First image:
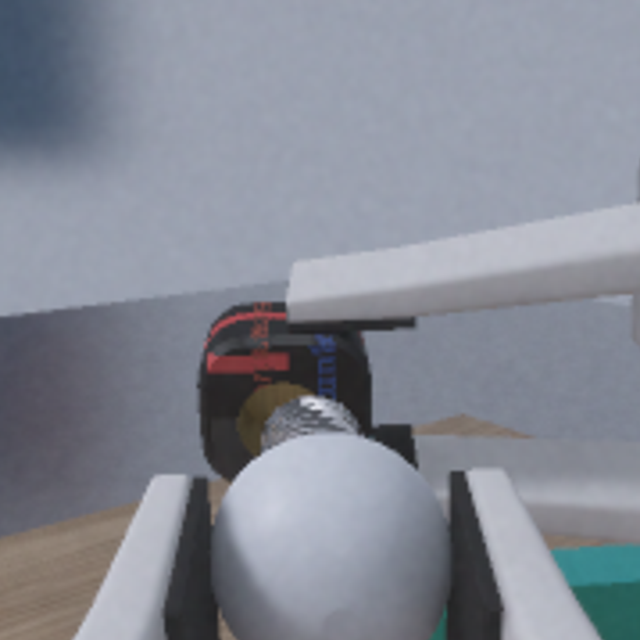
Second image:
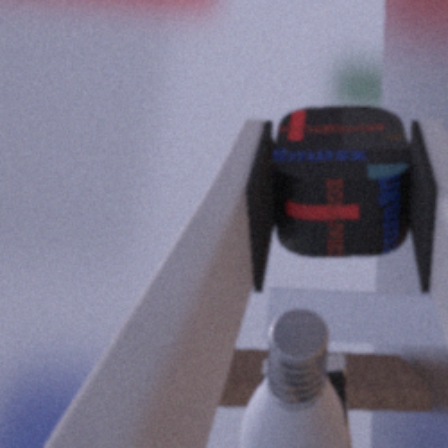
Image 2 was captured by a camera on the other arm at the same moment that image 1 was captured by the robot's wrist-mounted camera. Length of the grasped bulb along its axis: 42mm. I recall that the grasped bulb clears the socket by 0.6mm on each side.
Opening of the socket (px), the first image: (283, 425)
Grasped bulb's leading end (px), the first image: (310, 442)
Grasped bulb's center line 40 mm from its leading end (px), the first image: (340, 612)
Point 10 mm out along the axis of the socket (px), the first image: (282, 453)
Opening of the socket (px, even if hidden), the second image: (349, 210)
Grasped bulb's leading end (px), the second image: (299, 331)
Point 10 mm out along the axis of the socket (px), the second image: (349, 247)
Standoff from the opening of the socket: 29.0 mm
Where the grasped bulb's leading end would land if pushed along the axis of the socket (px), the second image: (296, 224)
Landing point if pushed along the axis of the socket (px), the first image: (306, 360)

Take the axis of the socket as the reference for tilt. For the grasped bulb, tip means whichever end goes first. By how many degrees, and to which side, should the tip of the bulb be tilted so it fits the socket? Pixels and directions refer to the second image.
4° to the left

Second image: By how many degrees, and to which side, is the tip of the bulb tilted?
4° to the right

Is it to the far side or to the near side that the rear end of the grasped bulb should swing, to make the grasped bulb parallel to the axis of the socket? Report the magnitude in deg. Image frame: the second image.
Far side, 3 degrees

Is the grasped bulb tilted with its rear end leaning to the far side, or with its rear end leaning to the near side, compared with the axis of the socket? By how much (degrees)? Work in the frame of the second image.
Near side, 3 degrees

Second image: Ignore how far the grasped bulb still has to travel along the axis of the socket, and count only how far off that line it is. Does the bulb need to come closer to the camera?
No.

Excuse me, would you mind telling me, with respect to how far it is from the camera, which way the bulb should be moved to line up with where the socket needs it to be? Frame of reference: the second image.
Farther from the camera

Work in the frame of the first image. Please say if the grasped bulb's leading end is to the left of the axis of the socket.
No

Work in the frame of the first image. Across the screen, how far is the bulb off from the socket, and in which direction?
4.1 mm to the right

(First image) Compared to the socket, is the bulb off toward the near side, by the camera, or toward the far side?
Toward the near side, 11.5 mm.

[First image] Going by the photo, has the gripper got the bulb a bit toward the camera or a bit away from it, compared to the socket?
A bit toward the camera, 11.5 mm.
